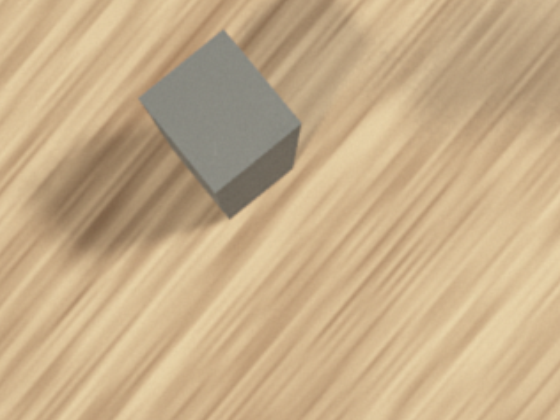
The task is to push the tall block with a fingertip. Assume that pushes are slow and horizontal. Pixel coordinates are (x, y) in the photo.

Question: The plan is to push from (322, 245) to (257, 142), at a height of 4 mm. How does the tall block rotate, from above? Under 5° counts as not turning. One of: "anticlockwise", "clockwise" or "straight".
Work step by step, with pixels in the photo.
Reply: In the photo, it goes mostly up.
The center of mass is at (227, 138). Projected to the push's height, it's at (232, 157).
The push's line passes right of the center of mass.
Pushing up, right of the center of mass, turns it counterclockwise.
Answer: anticlockwise
